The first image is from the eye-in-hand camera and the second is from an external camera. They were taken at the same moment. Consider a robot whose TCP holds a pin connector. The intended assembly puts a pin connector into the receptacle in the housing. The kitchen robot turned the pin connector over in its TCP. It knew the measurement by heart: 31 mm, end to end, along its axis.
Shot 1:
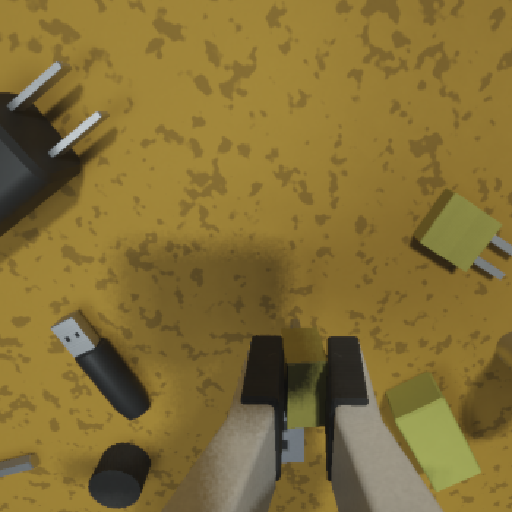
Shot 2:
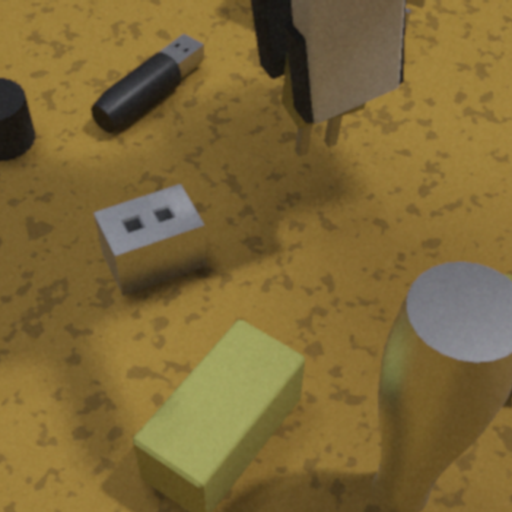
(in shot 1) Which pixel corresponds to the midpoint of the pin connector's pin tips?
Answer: (294, 335)

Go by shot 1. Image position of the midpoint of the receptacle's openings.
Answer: (282, 436)

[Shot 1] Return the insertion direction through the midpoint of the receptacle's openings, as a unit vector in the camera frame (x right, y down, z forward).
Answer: [-0.05, -0.42, 0.90]

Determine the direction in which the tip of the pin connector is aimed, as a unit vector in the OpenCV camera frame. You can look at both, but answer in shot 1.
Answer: [-0.11, -0.40, 0.91]

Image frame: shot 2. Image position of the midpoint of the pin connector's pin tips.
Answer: (315, 147)

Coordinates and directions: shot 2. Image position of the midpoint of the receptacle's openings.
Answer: (148, 218)

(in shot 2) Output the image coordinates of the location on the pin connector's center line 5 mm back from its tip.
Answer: (318, 132)

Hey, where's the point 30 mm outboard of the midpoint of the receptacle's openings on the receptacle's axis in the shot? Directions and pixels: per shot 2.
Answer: (136, 122)

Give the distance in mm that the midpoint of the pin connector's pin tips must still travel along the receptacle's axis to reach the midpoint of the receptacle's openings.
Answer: 9.6 mm

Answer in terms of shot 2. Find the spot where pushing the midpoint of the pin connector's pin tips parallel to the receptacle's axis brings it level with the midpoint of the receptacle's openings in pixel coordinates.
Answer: (313, 176)

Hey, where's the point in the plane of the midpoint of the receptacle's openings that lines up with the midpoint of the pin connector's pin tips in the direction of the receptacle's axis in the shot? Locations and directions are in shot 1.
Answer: (293, 321)

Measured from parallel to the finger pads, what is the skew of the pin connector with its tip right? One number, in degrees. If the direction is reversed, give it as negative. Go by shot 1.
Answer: -6.5

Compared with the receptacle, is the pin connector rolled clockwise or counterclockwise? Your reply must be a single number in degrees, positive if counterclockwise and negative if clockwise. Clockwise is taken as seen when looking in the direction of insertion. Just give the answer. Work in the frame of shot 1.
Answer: 0.0

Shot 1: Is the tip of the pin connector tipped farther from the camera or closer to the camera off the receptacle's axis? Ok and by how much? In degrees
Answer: 1.2 degrees farther

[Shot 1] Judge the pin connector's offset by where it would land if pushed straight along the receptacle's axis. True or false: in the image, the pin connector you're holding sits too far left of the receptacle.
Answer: False

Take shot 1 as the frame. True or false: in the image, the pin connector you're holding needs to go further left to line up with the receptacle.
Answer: True

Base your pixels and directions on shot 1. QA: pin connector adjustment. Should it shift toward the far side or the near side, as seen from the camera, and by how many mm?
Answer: Far side, 42.8 mm

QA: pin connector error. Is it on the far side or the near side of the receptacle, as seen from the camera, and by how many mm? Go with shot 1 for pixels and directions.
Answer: Near side, 42.8 mm
